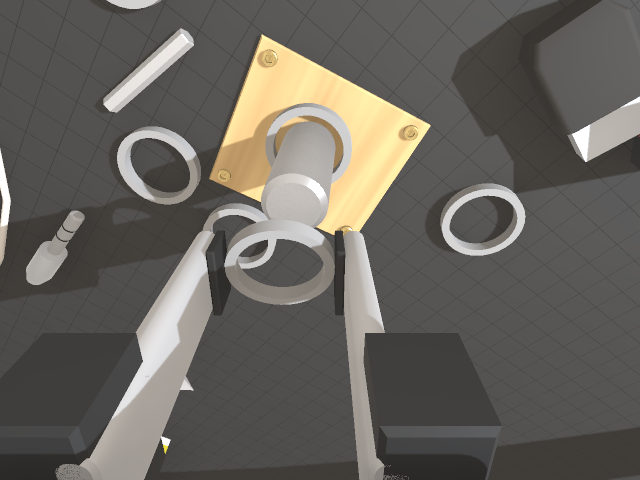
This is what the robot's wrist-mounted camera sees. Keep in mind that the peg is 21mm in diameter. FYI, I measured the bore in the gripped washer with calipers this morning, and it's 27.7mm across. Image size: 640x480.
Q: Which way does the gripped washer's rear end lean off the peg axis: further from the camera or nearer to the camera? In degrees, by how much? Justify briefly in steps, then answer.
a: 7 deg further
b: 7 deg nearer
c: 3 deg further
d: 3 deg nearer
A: If it were straight, the gripped washer would be seen about 39° from end-on
It's seen about 46° from end-on
Its rear end leans 46 - 39 = 7° further from the camera, so its leading end points nearer to the camera
Final answer: a
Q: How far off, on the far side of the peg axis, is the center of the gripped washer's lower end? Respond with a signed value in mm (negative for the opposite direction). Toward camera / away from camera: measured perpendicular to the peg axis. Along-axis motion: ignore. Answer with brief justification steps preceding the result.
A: Leading end at x=281, y=259, peg at x=293, y=207
Gap along the axis ≈ 4.9 mm
Pushed straight on, it lands at x=283, y=249
Its miss has a component of 43.5 px further from the camera
Scale that way ≈ 2.59 px/mm
Offset = 43.5 / 2.59 = 16.8 mm
Final answer: 16.8
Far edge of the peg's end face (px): x=287, y=229
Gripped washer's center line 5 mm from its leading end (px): x=280, y=270
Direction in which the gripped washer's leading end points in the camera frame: [-0.02, -0.69, 0.72]
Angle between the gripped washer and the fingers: 18 deg
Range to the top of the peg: 12.7 cm
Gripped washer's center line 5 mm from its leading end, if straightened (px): x=278, y=269
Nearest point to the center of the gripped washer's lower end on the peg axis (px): x=291, y=216
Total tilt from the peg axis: 10 deg
